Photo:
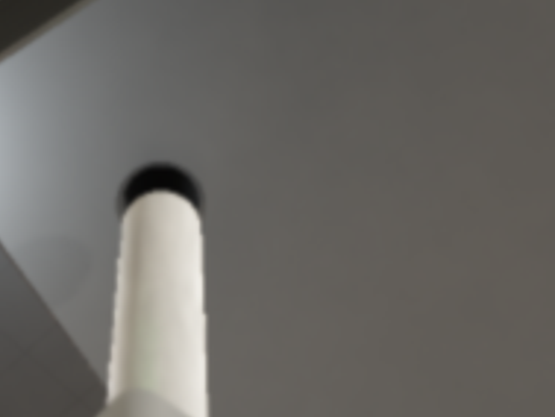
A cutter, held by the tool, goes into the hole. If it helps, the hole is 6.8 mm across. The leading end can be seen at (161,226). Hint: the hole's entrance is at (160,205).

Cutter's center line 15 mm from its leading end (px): (159,306)
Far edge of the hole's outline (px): (160,241)
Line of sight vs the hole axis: 22°
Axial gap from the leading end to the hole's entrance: 4.8 mm
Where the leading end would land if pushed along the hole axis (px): (161,204)
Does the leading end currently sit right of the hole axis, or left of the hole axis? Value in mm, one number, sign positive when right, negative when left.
0.1
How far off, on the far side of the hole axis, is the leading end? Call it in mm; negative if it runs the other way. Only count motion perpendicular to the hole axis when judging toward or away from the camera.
0.0
